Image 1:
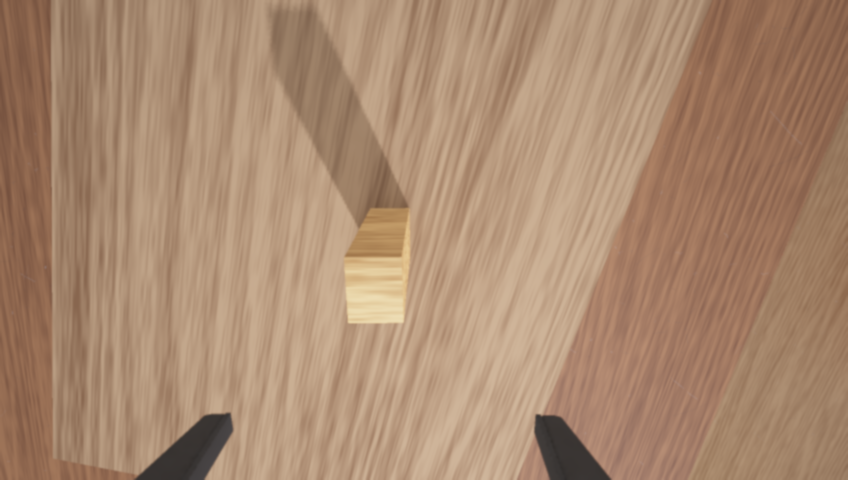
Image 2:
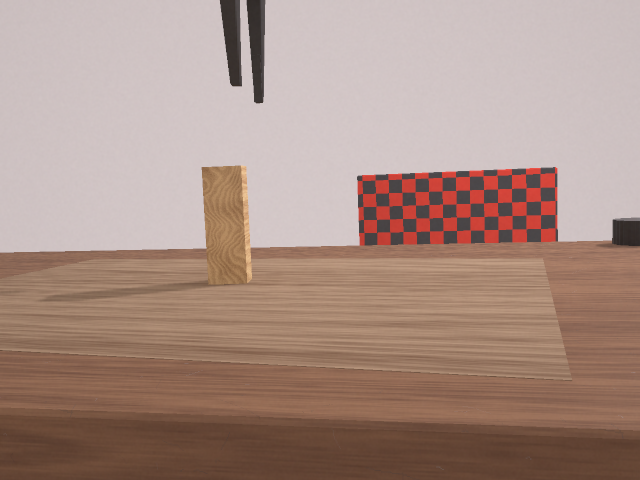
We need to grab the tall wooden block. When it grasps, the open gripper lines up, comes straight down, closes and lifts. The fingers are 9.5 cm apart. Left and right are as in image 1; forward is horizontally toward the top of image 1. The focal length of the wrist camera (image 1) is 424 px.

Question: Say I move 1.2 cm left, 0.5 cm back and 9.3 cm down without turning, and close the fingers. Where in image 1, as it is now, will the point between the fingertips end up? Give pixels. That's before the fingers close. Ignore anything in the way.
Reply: [377, 305]

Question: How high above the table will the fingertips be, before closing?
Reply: 5.1 cm

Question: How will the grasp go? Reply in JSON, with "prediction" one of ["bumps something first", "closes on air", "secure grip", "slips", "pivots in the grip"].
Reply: {"prediction": "closes on air"}
